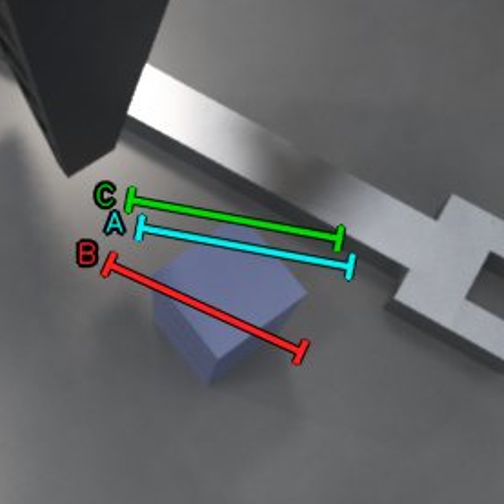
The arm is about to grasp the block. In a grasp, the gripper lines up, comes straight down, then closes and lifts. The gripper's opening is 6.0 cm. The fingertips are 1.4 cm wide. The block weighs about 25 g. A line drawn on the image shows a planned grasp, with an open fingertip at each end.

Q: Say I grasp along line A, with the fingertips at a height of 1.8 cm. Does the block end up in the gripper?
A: No.
